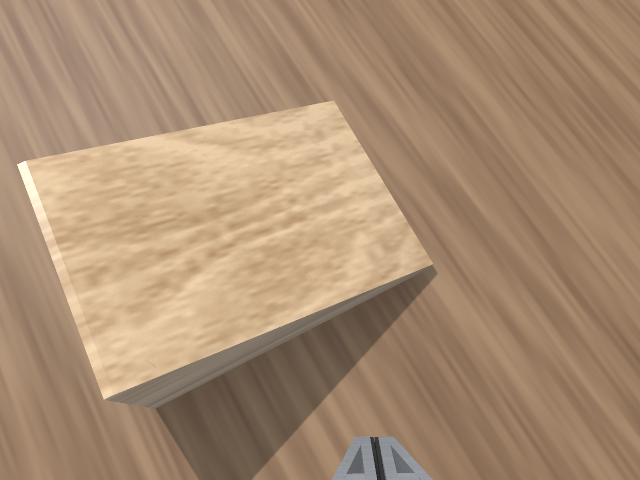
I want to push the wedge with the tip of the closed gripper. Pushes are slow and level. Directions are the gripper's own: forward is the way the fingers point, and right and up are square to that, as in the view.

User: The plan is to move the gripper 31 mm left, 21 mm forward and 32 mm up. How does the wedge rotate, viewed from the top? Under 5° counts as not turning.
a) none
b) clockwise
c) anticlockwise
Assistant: a

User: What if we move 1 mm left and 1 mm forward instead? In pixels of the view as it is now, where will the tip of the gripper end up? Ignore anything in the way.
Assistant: (370, 452)

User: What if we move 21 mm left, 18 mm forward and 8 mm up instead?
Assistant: (282, 385)
